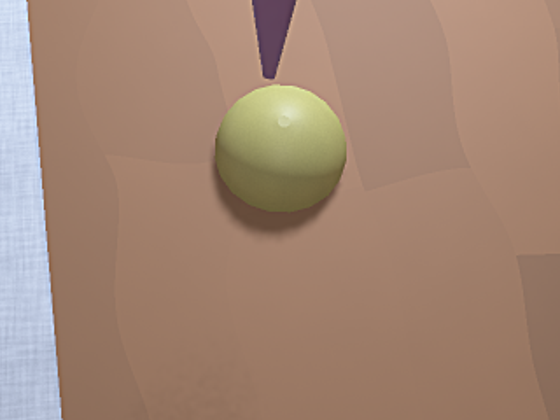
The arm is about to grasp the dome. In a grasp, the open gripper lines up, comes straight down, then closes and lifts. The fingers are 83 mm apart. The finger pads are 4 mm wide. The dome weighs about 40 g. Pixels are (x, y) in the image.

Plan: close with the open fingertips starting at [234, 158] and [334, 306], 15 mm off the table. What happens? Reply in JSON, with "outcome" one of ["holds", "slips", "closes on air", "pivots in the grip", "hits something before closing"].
{"outcome": "hits something before closing"}
